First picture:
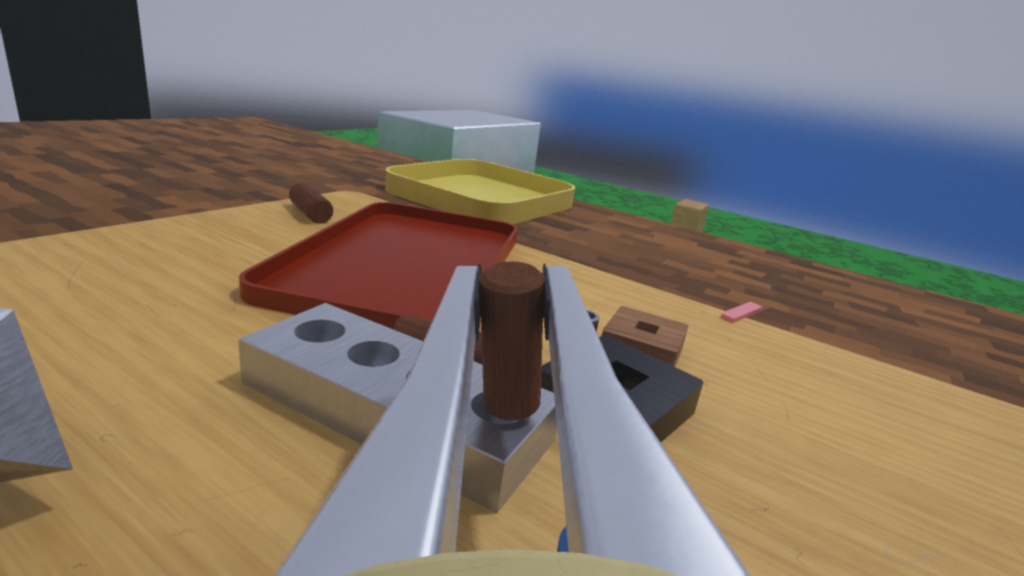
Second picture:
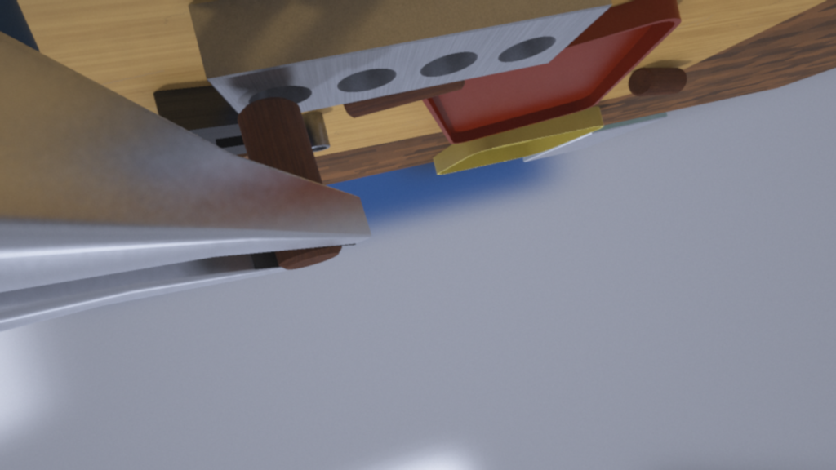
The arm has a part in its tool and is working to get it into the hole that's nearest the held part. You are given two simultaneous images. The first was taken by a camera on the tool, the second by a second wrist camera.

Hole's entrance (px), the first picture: x=499, y=406
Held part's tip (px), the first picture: x=512, y=404
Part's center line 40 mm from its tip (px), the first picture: x=512, y=302
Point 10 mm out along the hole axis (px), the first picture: x=502, y=381
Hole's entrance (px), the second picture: x=280, y=97
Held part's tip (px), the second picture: x=268, y=110
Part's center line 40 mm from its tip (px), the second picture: x=303, y=230
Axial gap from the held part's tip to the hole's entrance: 0.3 cm
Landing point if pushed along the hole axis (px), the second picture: x=265, y=100
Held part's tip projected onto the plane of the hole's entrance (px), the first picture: x=510, y=412
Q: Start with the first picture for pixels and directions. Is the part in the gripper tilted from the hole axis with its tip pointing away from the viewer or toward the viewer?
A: Away
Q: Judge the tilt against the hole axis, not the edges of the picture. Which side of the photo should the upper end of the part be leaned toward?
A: The right.
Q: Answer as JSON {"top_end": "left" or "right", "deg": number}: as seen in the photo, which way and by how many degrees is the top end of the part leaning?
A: {"top_end": "left", "deg": 6.6}
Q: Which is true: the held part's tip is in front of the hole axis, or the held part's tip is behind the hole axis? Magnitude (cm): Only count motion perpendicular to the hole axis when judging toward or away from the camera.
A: In front, 0.2 cm
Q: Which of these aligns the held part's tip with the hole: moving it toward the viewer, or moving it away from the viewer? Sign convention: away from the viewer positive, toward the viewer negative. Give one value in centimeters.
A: 0.2
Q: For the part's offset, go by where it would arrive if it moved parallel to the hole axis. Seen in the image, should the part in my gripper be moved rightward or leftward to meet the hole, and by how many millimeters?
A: Leftward, 4 mm
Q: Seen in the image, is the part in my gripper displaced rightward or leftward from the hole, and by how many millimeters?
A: Rightward, 4 mm
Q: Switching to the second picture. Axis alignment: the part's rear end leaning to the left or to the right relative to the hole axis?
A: Right
